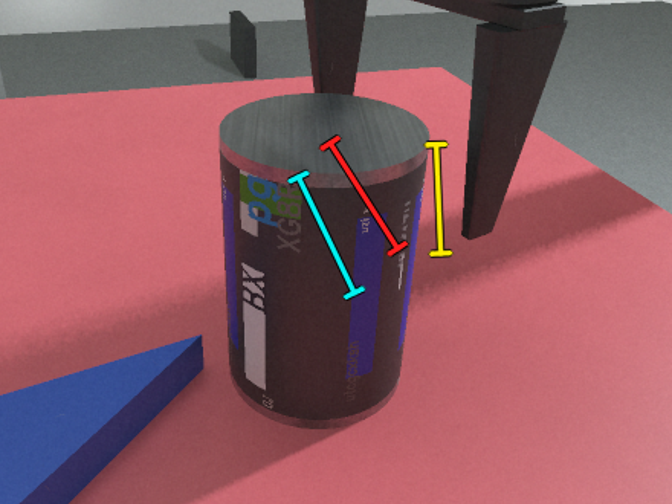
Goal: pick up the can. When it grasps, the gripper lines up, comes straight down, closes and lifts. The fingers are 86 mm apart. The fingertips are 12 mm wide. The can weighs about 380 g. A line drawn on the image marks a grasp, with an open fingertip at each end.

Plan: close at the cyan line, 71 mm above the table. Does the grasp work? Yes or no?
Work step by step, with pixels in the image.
Open fingertips: (298, 177) and (354, 292)
Way in: clear.
The fingers overlap it by 39 mm from their tips.
Width at the pads: 73 mm
Once gripped, the pads press on it head-on.
Weight: about 380 g
Center of mass: (318, 258), 1 mm horizontally from the middle of where it's gripped
The pads can hold that.
Answer: Yes
